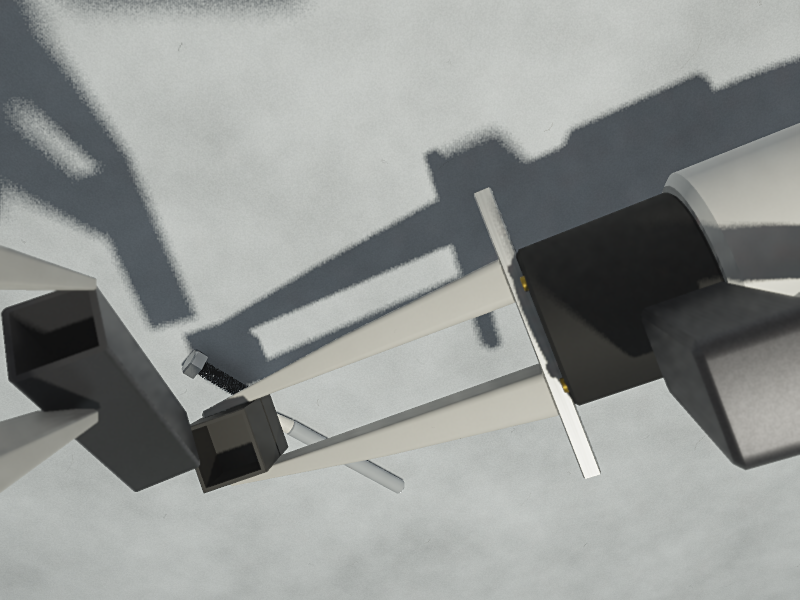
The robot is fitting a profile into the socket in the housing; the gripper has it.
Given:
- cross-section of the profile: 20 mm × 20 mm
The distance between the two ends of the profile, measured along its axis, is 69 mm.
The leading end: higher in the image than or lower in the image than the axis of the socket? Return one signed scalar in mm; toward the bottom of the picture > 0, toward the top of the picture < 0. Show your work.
Leading end at (160, 449), socket at (223, 450)
Gap along the axis ≈ 33.1 mm
Pushed straight in, it lands at (197, 426)
Its miss has a component of 23.9 px toward the top of the picture
Scale that way ≈ 2.88 px/mm
Offset = 23.9 / 2.88 = 8.3 mm
So: -8.3
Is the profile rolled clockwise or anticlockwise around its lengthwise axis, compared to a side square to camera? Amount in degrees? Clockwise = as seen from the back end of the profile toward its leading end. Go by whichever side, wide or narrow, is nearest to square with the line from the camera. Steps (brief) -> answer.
Across its leading end, its midline runs from (126, 462) to (193, 436)
Square to the camera, that would run from (131, 473) to (187, 426)
So it's rolled about 23° clockwise
So: Clockwise, 23°
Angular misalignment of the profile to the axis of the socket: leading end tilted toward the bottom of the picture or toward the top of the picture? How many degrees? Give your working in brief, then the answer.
Leading end at (160, 449)
50 mm back along its center line: (90, 370)
If it were straight, that would be at (71, 503)
The difference has a component of 124.4 px toward the top of the picture
At about 4.36 px/mm, that's 124.4 / 4.36 = 28.5 mm
Its back end leans asin(28.5 / 50) = 35° that way, so its leading end points toward the bottom of the picture
So: Down, 35°
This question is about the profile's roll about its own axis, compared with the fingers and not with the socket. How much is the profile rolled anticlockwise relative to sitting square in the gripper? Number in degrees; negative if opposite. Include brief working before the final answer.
Across its leading end, its midline runs from (126, 462) to (193, 436)
Square in the fingers, that would run from (127, 449) to (193, 449)
So it's rolled about 24° anticlockwise
So: 24
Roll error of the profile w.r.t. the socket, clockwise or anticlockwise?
Anticlockwise
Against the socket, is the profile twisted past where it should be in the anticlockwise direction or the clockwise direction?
anticlockwise
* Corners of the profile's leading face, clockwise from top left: (120, 433), (185, 408), (201, 466), (133, 493)
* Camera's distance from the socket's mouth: 24.5 cm
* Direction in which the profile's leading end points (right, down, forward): [0.03, 0.56, 0.83]
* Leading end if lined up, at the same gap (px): (190, 477)
